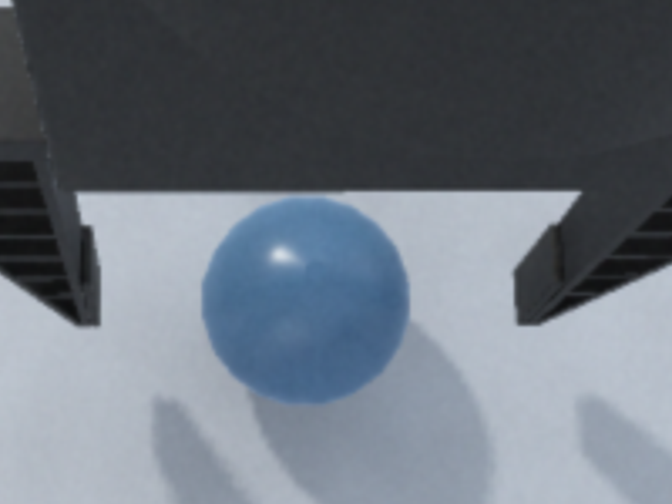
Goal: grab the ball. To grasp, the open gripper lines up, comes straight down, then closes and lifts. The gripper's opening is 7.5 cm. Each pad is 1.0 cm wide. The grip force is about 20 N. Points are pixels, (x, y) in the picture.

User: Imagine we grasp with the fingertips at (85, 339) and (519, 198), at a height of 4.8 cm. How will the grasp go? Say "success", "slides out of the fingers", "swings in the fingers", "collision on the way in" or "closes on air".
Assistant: closes on air
